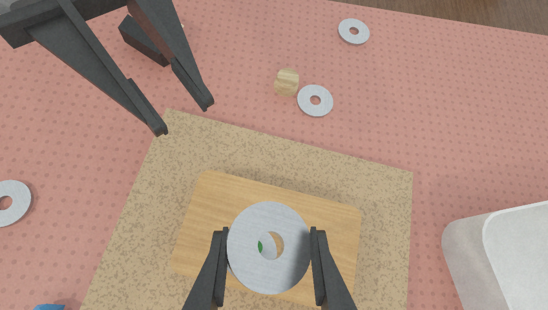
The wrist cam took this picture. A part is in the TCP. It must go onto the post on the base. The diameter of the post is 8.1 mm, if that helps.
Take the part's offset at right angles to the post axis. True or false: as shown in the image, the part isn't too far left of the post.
True
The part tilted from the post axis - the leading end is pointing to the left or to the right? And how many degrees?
Hard to tell from this view: somewhere between 33° left and 3° left. I'd look again from closer, or from another side.
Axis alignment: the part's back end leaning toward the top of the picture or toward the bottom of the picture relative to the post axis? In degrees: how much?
Hard to tell from this view: probably between 7° up and 22° down. I'd look again from closer, or from another side.
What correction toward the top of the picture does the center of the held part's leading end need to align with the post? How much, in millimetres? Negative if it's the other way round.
1.1
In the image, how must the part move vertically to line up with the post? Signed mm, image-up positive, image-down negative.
+1.1 mm
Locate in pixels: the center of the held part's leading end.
[268, 246]
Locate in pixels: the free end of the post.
[255, 247]
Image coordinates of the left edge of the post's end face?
[247, 247]
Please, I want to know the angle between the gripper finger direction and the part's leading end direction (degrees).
65°
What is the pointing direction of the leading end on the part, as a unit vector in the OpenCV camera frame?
[-0.31, 0.34, 0.89]
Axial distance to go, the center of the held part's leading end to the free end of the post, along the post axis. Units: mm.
Hard to tell when looking along the axis: about 19 to 37 mm. A side view would settle it.
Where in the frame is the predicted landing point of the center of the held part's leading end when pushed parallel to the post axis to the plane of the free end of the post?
[262, 249]
